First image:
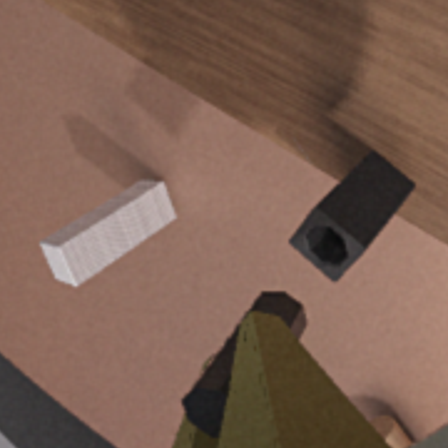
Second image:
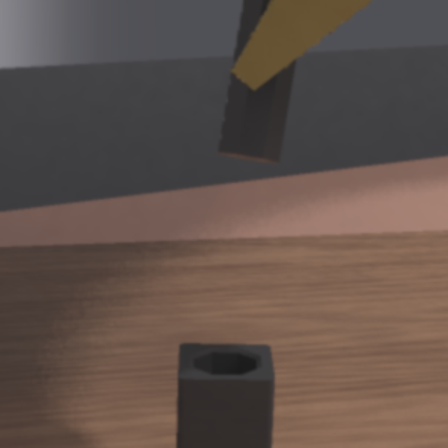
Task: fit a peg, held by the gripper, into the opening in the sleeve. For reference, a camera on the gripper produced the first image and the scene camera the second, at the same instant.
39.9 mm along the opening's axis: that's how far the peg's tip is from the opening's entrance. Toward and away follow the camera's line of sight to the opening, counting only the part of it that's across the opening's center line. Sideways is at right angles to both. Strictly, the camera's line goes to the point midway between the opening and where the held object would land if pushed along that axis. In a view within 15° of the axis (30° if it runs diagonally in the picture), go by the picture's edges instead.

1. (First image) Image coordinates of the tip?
(278, 314)

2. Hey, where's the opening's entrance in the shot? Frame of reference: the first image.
(325, 246)

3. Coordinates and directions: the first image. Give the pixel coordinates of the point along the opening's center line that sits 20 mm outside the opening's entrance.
(288, 285)

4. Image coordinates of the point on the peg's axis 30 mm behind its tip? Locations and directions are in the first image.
(225, 399)

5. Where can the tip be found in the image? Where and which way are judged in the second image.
(248, 157)

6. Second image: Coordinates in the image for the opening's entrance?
(225, 360)

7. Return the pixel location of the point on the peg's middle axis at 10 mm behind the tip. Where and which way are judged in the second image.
(255, 111)

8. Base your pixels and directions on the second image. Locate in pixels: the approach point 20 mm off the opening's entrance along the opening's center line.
(228, 269)

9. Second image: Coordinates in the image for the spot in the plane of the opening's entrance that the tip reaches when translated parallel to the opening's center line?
(241, 335)

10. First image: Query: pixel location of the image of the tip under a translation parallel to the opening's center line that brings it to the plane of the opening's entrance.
(359, 225)

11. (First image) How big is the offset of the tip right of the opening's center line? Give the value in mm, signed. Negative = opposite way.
3.4

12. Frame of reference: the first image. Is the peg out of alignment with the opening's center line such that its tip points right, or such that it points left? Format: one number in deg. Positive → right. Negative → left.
-8

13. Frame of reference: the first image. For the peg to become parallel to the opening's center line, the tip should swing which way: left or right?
Right

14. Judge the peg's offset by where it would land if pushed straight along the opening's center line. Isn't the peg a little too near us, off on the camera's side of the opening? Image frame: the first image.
Yes

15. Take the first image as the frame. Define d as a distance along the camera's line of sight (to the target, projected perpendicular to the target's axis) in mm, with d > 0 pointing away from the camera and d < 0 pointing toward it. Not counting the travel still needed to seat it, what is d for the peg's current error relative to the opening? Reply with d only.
-15.1

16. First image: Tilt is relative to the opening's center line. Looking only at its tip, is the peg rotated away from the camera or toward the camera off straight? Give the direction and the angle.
Away from the camera, 15°

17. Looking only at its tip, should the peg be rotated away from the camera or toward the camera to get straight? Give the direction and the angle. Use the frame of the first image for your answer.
Toward the camera, 15°

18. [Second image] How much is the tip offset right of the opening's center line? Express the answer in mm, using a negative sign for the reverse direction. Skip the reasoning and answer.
3.2

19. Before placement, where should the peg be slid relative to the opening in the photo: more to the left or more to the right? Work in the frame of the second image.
It should be slid more to the left.
